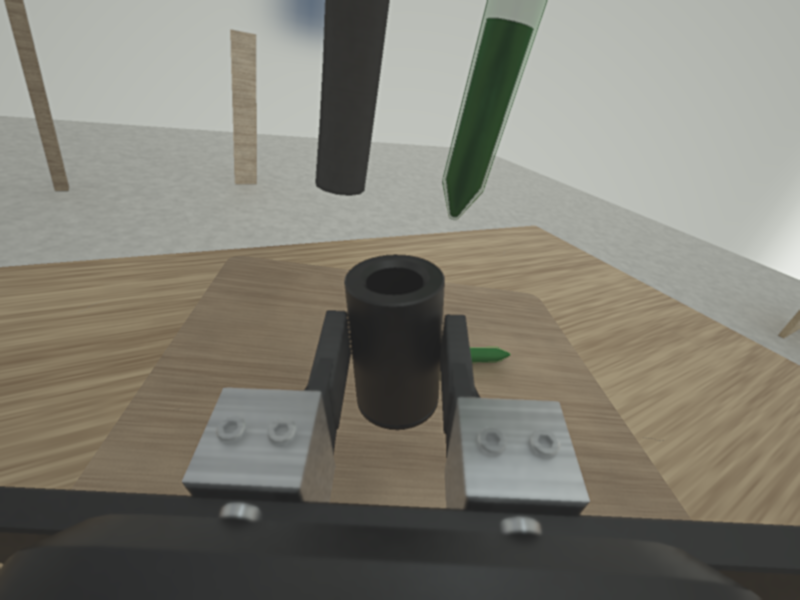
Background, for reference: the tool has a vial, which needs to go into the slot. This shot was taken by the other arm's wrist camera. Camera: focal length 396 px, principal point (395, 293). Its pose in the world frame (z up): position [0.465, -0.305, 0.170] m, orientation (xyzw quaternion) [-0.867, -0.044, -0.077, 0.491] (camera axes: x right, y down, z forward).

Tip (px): (453, 217)
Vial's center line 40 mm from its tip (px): (501, 53)
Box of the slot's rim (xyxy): [365, 262, 423, 291]
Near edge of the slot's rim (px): (392, 291)
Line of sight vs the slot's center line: 60°
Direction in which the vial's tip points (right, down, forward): [-0.15, 0.71, 0.69]
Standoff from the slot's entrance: 4.2 mm
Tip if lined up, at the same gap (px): (394, 260)
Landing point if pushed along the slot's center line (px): (452, 231)
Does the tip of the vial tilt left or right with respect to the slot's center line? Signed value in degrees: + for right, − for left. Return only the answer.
-10
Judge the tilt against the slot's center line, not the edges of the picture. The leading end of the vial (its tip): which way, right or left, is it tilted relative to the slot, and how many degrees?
Left, 10°
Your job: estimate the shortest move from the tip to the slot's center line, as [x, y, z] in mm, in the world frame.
[-15.7, -24.2, -3.9]
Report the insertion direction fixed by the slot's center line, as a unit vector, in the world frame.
[0.20, 0.03, -0.98]
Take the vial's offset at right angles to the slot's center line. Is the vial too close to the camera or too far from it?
Too far
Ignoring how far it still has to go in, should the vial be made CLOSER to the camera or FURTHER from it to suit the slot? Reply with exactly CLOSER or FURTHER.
CLOSER
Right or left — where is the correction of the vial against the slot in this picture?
Left
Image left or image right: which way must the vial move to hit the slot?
Image left
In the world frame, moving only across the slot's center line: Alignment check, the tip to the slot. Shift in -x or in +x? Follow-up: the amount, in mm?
-x, 15.7 mm
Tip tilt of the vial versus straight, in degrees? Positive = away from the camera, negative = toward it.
+11°
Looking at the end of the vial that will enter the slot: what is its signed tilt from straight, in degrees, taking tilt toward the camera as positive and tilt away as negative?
-11°
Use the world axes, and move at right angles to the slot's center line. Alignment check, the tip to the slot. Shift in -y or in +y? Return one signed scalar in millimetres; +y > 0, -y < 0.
-24.2
